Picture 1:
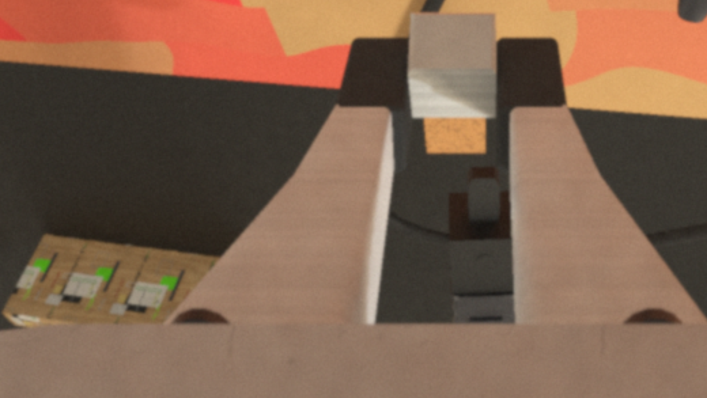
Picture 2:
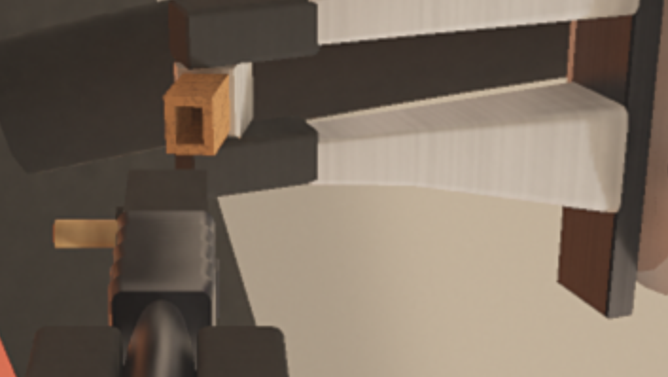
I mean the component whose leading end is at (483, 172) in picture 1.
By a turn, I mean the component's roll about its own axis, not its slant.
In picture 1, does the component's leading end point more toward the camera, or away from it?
toward
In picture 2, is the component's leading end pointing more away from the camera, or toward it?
away
